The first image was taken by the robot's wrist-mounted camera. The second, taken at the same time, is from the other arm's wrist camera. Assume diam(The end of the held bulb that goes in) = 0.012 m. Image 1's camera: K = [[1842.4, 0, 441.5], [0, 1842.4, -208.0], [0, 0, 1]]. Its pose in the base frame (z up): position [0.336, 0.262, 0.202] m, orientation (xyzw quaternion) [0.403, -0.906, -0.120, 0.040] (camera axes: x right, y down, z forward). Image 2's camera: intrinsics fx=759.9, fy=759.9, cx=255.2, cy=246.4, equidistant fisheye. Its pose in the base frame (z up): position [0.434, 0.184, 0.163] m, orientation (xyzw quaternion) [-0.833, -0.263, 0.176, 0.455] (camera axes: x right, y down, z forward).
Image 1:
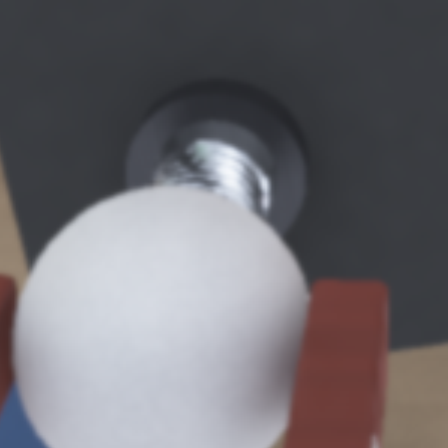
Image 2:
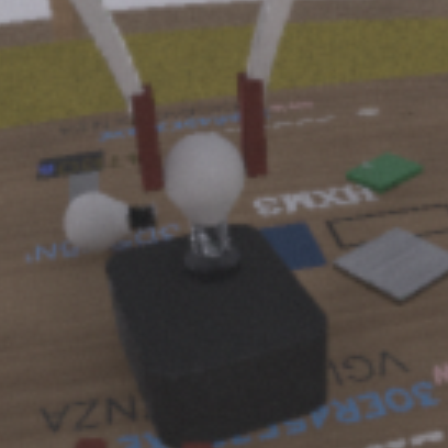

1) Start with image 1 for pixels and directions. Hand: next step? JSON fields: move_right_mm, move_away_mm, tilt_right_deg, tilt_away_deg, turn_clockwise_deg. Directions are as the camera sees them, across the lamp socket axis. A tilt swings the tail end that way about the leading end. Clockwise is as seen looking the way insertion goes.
{"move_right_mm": 0.0, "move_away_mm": 0.0, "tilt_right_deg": 0, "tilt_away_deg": 0, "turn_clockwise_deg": 0}
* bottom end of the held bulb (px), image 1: (210,192)
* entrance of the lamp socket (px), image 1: (215,177)
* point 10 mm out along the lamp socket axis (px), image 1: (200,224)
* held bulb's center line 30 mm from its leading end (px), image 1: (158,357)
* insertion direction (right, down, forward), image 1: [0.02, -0.25, 0.97]
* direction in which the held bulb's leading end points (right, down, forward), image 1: [0.02, -0.25, 0.97]
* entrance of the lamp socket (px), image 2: (211,257)
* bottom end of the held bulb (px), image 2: (211,248)
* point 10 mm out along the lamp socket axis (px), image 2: (209,231)
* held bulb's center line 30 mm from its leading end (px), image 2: (202,165)
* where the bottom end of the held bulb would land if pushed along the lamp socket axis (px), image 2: (211,257)
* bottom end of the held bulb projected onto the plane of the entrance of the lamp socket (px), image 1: (215,177)
